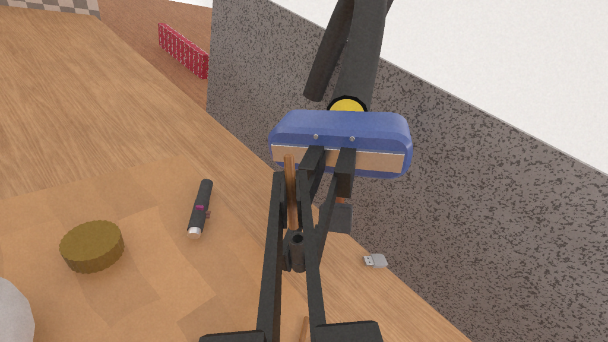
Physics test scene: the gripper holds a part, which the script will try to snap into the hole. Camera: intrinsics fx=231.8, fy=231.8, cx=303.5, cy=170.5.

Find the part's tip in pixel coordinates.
x=294, y=228
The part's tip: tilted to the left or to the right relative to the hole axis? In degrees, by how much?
1° left
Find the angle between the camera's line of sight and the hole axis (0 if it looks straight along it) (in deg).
43
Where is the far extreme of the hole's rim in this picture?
x=297, y=233
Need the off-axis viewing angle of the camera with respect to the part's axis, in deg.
60
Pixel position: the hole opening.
x=297, y=237
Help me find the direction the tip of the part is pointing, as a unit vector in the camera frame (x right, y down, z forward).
[0.05, 0.96, 0.29]
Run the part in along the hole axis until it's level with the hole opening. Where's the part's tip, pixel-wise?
x=294, y=234
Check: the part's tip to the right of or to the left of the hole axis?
left
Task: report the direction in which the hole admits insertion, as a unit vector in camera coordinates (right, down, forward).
[0.05, 0.86, 0.51]
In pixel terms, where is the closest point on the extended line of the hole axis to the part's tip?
x=297, y=232
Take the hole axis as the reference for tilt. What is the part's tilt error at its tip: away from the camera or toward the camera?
The tip is off by 14° toward the camera.
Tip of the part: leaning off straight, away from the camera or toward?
Toward
